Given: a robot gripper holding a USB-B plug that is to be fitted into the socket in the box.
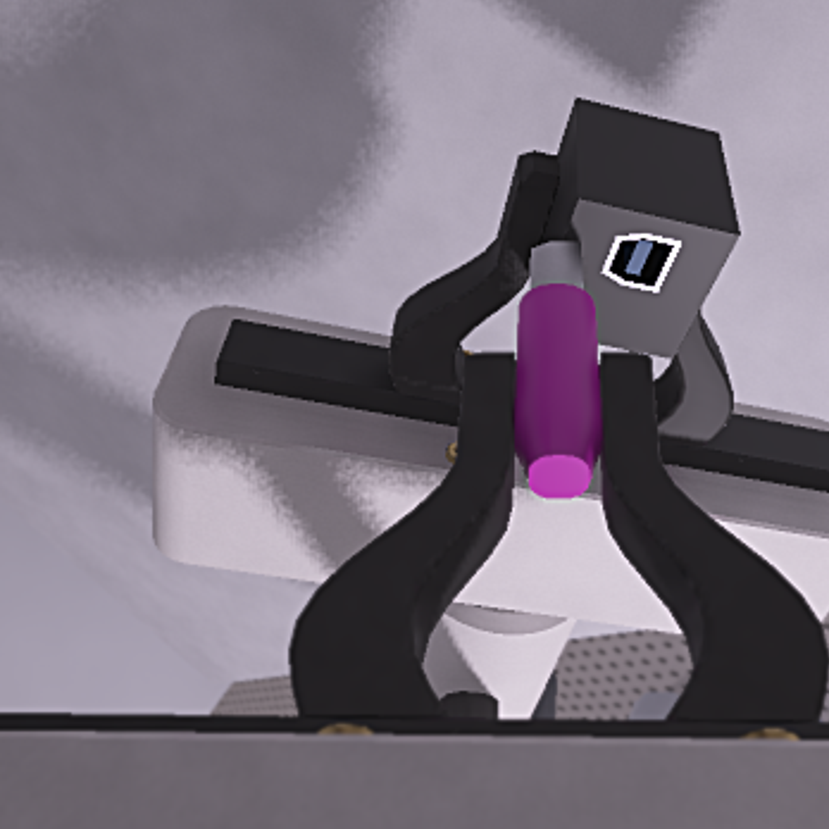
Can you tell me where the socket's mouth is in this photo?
(639, 261)

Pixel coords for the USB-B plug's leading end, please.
(555, 263)

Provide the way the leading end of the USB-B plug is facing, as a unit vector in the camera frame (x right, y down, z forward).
[0.01, -0.70, 0.71]

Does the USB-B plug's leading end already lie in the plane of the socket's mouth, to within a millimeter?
yes

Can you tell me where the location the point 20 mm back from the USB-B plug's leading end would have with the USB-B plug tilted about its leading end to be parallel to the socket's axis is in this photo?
(555, 360)

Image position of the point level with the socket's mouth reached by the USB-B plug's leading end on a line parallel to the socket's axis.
(555, 261)

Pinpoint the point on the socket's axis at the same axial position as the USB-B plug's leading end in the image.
(639, 262)

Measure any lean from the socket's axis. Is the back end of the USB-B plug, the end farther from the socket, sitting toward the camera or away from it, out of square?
Toward the camera

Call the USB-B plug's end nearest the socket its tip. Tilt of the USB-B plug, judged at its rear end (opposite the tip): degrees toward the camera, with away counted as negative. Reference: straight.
3°

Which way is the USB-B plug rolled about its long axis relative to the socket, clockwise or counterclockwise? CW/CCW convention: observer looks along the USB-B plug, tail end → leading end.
counterclockwise

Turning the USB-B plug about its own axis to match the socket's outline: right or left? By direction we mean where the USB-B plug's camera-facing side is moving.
right

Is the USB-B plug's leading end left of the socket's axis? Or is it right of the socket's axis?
left

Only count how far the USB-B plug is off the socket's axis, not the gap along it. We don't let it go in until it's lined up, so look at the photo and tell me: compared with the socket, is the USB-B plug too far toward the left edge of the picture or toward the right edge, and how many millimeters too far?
Toward the left edge, 12.3 mm

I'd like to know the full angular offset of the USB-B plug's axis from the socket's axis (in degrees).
4
